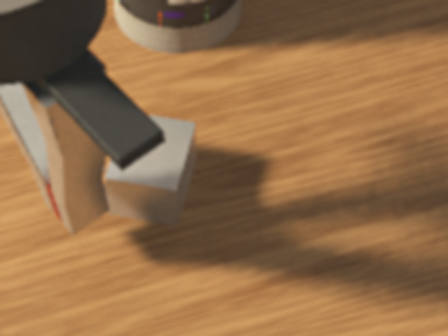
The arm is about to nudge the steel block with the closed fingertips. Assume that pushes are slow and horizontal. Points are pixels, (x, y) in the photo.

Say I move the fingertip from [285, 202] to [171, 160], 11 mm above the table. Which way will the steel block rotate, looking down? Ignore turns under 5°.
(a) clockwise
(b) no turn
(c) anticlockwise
c
